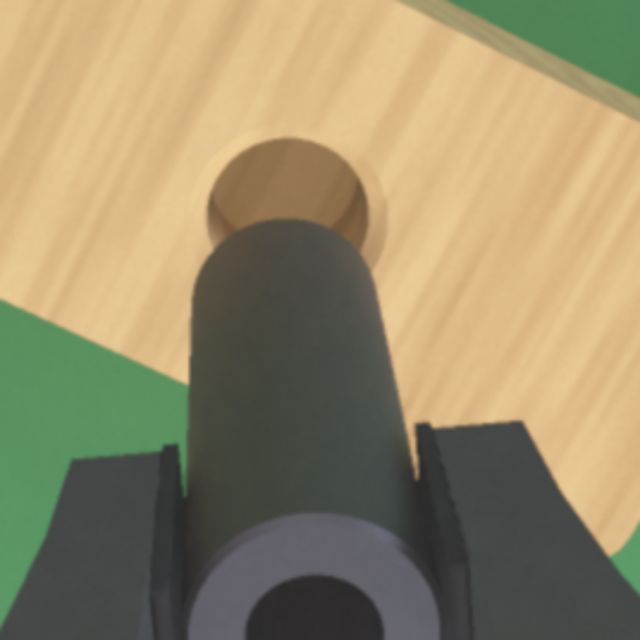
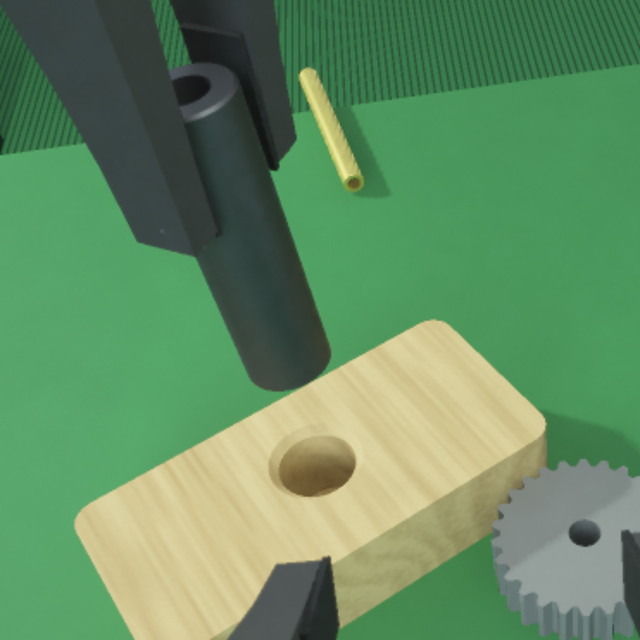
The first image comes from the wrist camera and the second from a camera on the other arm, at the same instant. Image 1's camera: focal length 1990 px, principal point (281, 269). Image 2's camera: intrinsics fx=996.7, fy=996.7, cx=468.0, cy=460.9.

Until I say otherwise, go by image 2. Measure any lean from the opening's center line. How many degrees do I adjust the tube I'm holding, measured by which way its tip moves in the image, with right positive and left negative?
-2°
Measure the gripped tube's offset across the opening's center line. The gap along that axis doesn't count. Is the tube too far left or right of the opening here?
right
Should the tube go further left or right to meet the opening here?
left
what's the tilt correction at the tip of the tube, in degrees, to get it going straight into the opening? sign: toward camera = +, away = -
-2°
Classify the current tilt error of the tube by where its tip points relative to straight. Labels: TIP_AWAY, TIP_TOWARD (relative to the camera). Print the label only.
TIP_TOWARD
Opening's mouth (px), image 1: (288, 221)
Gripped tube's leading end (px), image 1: (284, 306)
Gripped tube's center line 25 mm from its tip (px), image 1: (294, 413)
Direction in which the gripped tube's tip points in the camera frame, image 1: [-0.03, -0.34, 0.94]
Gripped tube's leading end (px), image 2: (288, 359)
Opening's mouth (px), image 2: (315, 460)
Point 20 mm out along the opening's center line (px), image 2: (296, 403)
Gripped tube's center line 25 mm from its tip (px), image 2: (252, 266)
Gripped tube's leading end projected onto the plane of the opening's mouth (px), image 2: (320, 457)
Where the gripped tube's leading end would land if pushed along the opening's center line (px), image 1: (276, 216)
